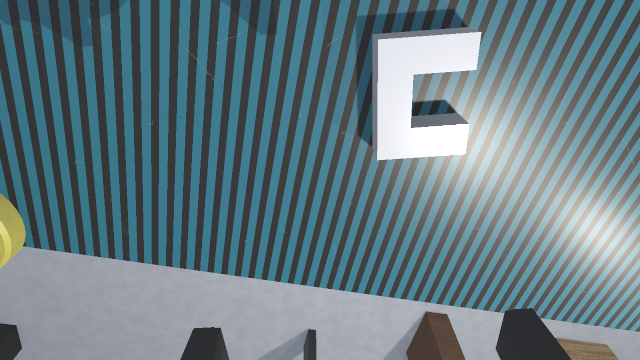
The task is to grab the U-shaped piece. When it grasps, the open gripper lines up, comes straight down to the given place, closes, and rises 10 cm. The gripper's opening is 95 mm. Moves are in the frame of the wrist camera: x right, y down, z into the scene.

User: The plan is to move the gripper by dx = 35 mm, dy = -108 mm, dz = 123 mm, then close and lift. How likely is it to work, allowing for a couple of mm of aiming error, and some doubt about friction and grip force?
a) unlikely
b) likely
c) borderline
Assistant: b
